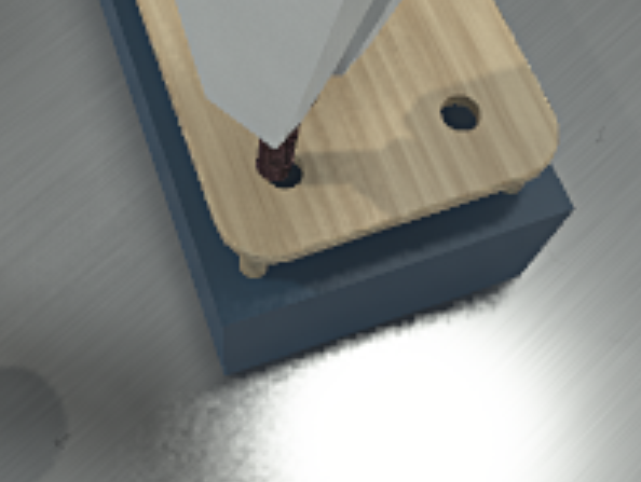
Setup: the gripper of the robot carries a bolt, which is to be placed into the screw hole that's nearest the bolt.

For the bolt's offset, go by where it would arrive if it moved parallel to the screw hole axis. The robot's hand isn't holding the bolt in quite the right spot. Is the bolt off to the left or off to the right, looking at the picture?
It's off to the left.

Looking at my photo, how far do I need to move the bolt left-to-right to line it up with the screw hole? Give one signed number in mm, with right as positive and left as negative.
+1.9 mm
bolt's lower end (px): (273, 166)
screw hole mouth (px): (284, 169)
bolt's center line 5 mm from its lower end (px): (275, 152)
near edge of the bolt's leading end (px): (271, 182)
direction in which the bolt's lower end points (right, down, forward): [-0.01, 0.52, 0.85]
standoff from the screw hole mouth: 1.6 mm
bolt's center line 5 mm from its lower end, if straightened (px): (274, 154)
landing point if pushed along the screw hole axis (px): (272, 169)
